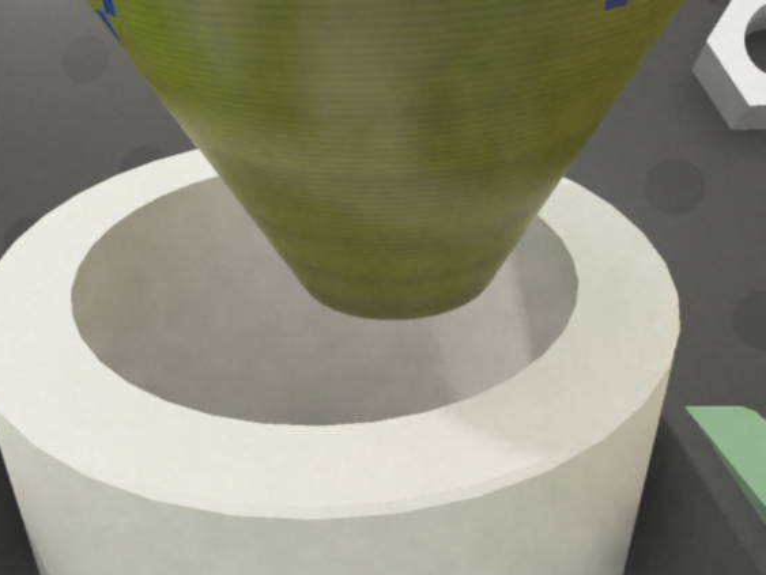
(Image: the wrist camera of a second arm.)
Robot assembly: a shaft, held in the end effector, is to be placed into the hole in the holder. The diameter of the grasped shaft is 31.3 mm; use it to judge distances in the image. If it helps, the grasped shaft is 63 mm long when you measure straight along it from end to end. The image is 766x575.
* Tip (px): (396, 267)
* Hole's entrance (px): (323, 263)
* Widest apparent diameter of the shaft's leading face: 192 px
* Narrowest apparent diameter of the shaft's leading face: 97 px
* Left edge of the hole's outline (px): (78, 266)
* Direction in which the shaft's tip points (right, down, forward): [0.06, 0.83, 0.55]
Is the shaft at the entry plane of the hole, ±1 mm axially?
Yes
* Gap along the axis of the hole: 1 mm
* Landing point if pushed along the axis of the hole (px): (396, 277)
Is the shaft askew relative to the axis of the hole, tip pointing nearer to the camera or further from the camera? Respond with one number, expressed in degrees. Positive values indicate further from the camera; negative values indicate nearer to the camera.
-1
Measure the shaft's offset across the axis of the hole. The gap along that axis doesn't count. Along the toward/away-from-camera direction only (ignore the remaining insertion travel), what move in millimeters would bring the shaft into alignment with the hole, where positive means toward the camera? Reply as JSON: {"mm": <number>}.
{"mm": -2}
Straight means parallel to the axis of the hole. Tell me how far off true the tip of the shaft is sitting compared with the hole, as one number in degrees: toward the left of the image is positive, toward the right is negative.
-2°
